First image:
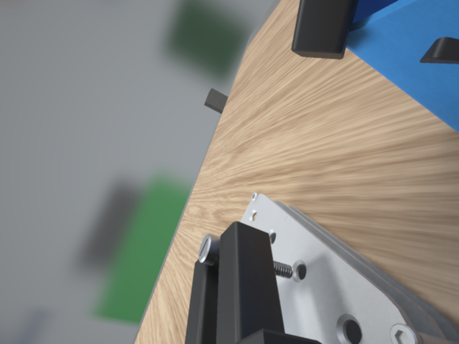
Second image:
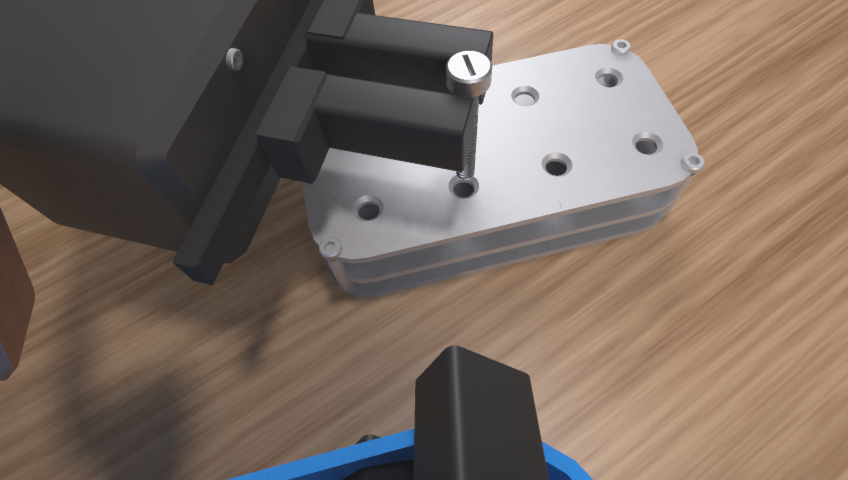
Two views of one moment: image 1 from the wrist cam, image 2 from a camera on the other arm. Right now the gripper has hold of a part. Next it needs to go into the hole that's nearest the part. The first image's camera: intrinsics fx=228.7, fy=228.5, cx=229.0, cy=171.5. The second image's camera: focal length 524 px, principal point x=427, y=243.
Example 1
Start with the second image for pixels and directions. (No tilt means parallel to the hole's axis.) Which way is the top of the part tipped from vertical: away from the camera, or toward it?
away
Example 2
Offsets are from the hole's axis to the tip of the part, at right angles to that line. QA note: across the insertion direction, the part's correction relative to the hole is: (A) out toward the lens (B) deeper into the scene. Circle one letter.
A
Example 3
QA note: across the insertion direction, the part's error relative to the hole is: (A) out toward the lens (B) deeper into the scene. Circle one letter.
B
